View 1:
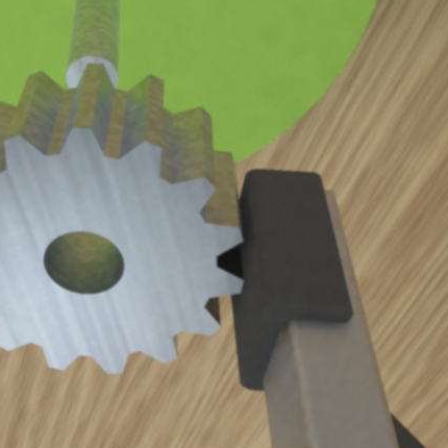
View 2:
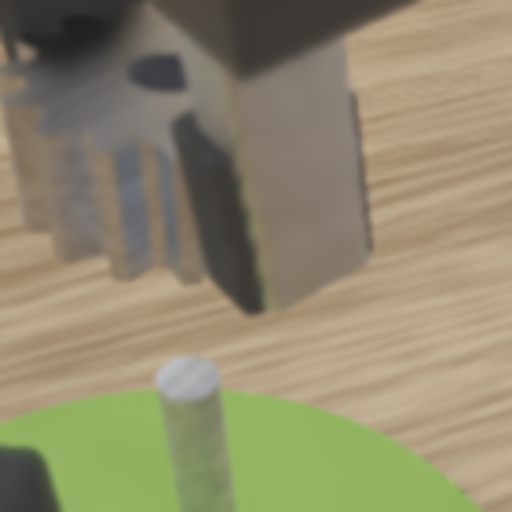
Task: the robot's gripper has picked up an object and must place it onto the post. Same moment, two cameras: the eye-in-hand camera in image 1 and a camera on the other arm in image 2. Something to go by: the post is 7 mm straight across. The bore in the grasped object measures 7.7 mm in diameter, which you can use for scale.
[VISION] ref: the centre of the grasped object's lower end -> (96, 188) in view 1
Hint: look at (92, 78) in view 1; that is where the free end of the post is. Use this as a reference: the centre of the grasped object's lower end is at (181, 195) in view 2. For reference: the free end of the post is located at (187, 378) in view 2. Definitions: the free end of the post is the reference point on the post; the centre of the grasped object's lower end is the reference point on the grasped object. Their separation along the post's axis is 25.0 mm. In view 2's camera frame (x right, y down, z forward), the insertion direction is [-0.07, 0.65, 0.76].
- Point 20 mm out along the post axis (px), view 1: (85, 170)
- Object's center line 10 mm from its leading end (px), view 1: (86, 246)
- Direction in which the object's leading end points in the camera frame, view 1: [0.14, -0.54, 0.83]
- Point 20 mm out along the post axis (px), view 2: (165, 235)
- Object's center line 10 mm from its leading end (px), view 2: (172, 98)
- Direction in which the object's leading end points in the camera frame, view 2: [-0.09, 0.71, 0.69]
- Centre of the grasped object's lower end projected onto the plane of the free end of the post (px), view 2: (206, 379)
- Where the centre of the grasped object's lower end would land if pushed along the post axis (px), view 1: (102, 68)
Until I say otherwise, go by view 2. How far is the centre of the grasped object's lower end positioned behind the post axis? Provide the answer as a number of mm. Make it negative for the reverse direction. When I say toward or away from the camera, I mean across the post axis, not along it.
-0.5
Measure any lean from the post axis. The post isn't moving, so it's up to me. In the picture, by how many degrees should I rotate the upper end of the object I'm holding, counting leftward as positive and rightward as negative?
2.4°
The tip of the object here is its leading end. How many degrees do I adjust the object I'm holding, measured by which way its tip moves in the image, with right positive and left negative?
2.4°
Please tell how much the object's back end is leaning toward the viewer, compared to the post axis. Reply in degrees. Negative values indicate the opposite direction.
-5.0
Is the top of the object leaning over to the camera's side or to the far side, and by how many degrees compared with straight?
To the far side, 5.0 degrees.
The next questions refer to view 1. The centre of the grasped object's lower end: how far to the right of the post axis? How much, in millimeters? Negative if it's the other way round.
+1.3
